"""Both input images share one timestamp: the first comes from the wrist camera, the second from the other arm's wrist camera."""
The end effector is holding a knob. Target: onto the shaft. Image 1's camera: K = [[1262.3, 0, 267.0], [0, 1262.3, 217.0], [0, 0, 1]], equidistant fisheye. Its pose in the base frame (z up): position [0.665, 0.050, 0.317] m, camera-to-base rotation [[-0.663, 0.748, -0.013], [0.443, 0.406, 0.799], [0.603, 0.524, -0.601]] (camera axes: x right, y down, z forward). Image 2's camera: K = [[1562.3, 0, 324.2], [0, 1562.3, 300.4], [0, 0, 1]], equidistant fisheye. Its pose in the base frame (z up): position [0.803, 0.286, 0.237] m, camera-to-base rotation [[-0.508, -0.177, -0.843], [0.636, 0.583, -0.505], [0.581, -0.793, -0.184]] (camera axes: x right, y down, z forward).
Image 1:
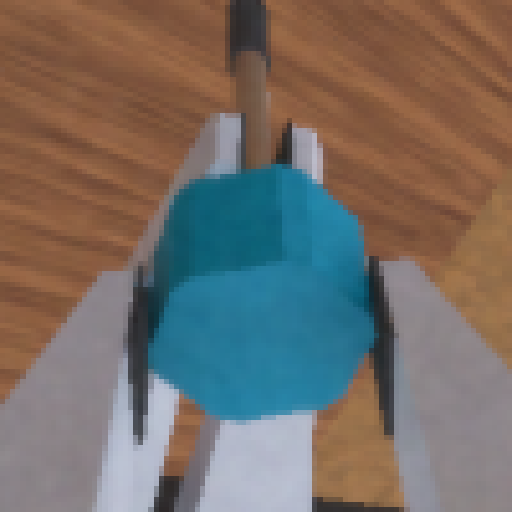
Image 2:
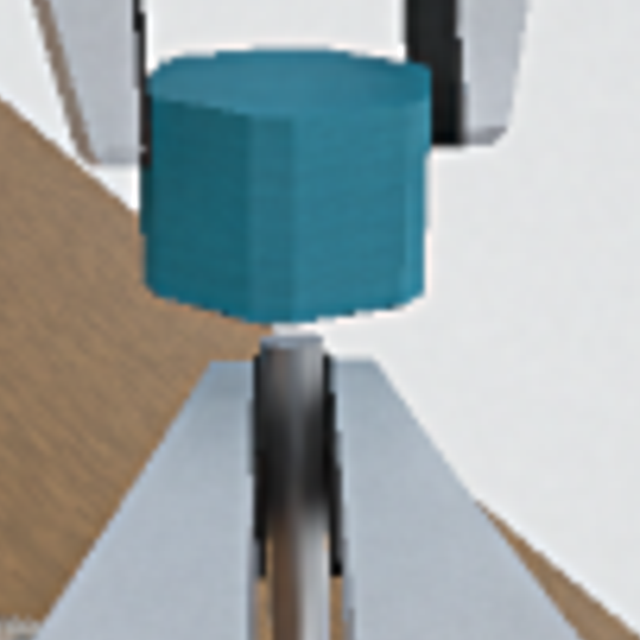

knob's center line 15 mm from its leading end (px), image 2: [288, 132]

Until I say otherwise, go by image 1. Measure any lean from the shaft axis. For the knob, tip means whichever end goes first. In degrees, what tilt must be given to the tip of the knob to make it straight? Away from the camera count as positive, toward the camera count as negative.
+9°

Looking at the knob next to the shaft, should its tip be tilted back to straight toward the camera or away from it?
Its tip should be tilted back away from the camera.
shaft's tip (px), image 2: [291, 339]
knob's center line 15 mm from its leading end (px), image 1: [259, 317]

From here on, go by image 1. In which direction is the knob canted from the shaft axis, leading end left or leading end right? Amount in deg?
0 degrees
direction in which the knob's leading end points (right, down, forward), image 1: [-0.03, -0.63, 0.77]
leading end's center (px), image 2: [287, 270]
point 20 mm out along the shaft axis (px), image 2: [286, 150]
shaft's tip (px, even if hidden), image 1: [255, 231]
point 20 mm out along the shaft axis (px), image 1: [258, 305]
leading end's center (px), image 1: [256, 246]
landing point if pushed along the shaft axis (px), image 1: [255, 222]
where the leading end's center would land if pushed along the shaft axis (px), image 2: [289, 335]

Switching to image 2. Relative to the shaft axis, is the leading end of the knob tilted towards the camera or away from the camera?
away
